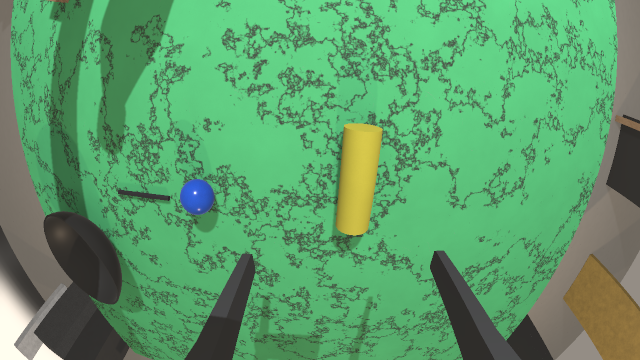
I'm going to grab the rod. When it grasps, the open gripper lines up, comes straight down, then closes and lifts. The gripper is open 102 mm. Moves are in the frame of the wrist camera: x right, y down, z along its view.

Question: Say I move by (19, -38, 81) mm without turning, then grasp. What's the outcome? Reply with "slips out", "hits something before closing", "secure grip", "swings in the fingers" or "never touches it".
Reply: secure grip

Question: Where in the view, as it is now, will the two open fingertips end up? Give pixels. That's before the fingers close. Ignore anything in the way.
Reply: (299, 189) and (415, 188)

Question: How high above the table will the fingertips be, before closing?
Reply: 7 mm

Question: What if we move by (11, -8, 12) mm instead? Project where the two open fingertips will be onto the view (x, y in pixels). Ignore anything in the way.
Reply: (275, 242) and (439, 238)

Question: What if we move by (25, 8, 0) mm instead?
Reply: (298, 275) and (466, 266)
